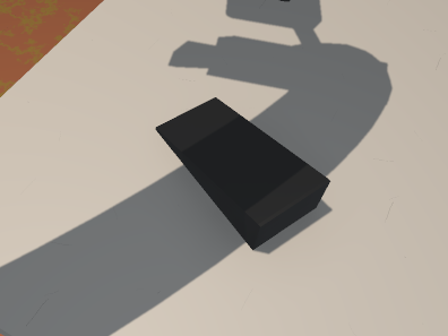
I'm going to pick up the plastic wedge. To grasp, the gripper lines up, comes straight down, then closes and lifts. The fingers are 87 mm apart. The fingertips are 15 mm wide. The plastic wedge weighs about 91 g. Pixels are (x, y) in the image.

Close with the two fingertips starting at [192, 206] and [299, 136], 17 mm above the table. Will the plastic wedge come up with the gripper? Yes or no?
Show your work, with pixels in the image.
Way in: clear.
The fingers overlap it by 7 mm from their tips.
Width at the pads: 51 mm
Once gripped, the pads press on it head-on.
Weight: about 91 g
Center of mass: [247, 173], 1 mm horizontally from the middle of where it's gripped
The pads can hold that.
Answer: Yes
